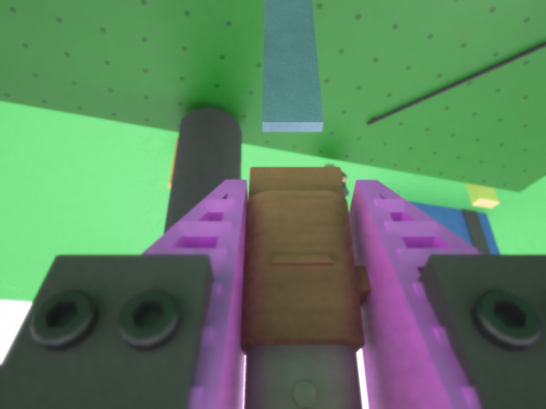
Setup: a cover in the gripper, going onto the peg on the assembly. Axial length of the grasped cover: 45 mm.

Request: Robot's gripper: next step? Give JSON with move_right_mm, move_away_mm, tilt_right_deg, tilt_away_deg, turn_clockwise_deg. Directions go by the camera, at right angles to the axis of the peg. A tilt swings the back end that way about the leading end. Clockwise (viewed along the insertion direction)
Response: {"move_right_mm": 0.0, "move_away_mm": 0.0, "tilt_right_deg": 0, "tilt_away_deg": 0, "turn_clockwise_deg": 0}
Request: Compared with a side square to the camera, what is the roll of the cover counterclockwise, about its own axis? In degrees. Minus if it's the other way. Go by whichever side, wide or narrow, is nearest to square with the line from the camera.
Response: -4.1
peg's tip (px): (292, 126)
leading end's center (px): (294, 176)
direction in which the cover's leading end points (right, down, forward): [0.00, -0.85, 0.52]
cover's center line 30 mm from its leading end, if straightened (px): (300, 334)
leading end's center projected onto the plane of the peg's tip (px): (292, 126)
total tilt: 0.0°
